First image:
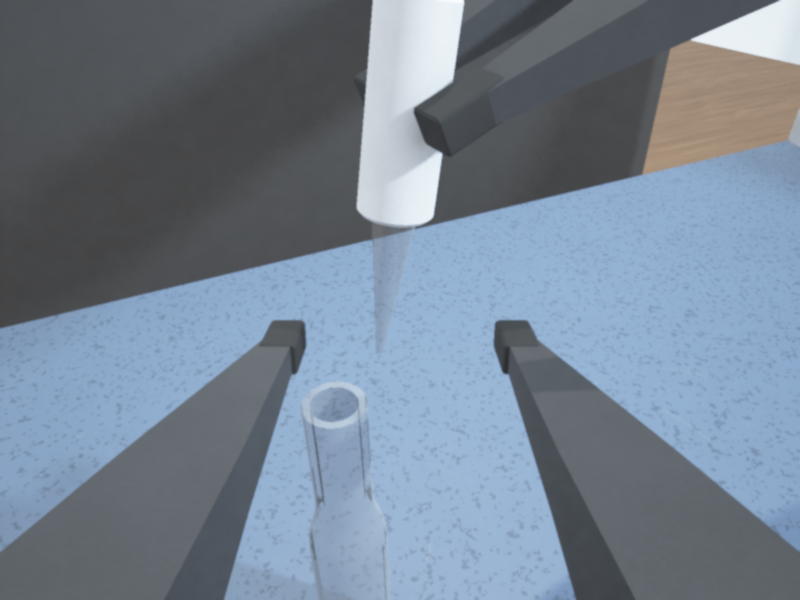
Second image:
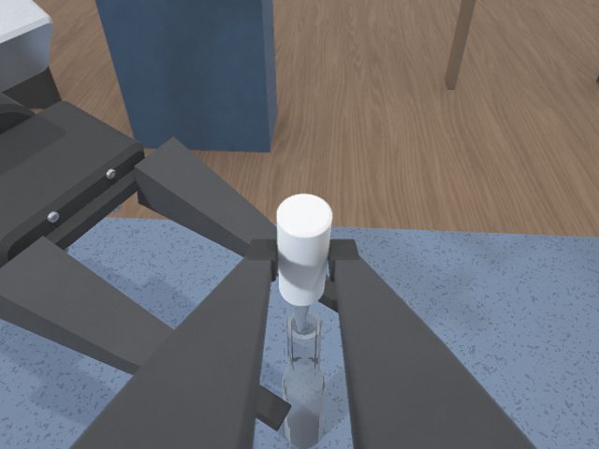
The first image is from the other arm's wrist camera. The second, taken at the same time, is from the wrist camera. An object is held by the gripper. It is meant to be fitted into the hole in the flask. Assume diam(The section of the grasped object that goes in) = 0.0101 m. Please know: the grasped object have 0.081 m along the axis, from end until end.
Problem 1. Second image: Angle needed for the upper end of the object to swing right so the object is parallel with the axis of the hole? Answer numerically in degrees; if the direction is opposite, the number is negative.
-1
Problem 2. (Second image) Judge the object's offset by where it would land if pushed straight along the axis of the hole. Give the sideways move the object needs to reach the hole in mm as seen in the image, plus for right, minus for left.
+2 mm
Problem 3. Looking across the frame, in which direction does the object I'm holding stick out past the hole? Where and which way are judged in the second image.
To the left.
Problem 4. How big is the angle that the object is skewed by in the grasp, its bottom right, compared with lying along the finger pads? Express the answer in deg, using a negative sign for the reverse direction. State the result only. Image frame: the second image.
-1
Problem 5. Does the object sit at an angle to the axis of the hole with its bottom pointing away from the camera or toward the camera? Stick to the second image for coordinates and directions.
Away
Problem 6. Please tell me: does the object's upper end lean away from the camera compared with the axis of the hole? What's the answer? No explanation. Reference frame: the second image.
No
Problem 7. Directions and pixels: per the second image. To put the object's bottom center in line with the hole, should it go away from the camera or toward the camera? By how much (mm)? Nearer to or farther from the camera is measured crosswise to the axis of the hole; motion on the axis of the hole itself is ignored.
13 mm away
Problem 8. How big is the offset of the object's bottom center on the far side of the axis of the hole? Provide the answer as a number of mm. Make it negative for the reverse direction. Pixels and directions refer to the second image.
-13
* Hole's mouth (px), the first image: (334, 404)
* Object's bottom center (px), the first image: (379, 351)
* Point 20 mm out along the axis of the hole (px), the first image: (327, 342)
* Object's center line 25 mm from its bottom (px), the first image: (389, 260)
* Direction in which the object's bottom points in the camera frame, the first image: [-0.11, 0.87, 0.48]
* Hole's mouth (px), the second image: (304, 323)
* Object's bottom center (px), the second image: (299, 329)
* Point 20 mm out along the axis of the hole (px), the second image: (304, 297)
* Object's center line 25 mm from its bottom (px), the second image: (301, 301)
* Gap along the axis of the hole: 14 mm
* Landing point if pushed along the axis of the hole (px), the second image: (300, 347)
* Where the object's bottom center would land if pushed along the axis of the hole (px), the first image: (381, 391)
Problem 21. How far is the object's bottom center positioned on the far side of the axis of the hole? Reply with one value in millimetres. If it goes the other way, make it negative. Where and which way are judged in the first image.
3
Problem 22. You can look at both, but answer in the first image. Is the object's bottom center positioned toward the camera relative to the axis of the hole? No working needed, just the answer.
No
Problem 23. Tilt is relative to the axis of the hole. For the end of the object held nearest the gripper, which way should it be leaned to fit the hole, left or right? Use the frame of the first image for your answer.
left
